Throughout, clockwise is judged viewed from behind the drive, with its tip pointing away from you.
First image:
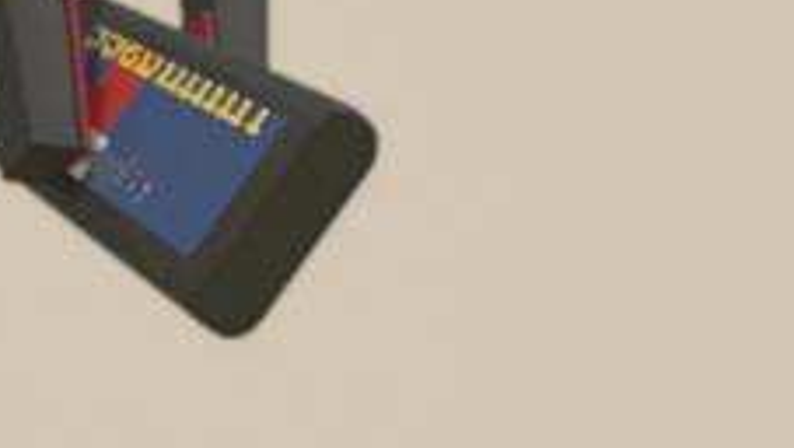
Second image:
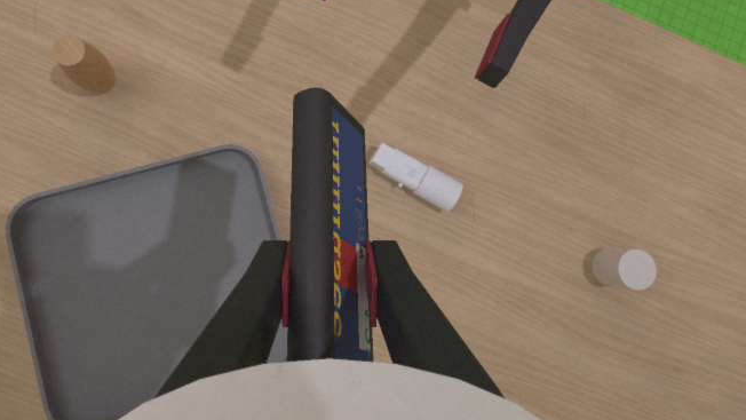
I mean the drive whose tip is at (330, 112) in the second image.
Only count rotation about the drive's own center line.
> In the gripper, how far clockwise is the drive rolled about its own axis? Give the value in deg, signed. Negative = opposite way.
-27.6
